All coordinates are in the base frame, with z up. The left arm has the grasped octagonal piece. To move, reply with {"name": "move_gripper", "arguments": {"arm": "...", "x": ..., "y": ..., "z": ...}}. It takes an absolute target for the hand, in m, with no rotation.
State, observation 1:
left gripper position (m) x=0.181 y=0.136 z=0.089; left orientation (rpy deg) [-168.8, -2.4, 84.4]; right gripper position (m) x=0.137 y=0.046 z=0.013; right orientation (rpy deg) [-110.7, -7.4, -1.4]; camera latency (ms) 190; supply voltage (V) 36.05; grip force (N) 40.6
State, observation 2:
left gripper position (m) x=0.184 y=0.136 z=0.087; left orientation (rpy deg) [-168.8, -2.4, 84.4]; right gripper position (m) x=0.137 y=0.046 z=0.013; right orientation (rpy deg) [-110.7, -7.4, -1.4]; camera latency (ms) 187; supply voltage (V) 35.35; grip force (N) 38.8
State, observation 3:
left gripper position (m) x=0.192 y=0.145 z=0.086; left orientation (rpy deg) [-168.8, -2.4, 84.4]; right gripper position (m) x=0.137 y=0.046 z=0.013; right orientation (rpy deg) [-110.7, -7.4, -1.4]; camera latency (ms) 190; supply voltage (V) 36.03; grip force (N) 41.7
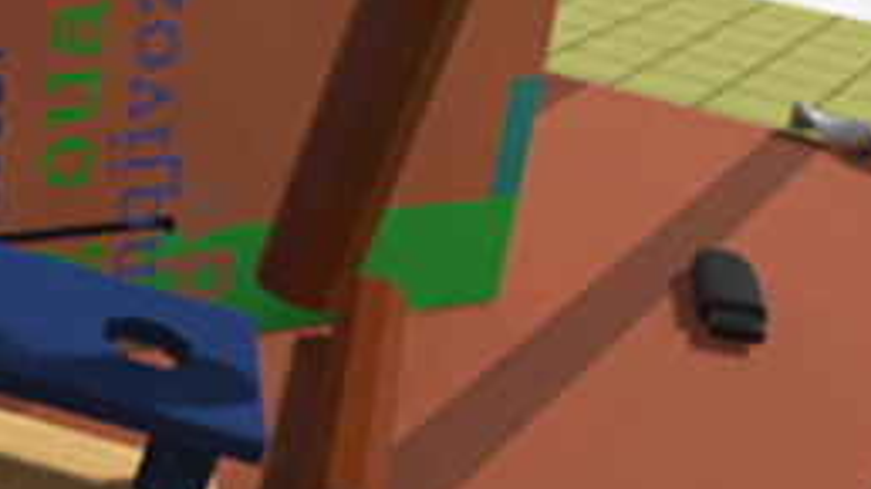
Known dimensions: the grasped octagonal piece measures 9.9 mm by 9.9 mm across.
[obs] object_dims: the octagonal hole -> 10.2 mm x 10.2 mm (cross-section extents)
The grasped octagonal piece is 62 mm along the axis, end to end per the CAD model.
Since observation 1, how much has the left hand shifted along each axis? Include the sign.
x=0.011 y=0.009 z=-0.003

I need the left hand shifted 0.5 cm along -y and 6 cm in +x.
{"name": "move_gripper", "arguments": {"arm": "left", "x": 0.252, "y": 0.140, "z": 0.086}}

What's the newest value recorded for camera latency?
190 ms
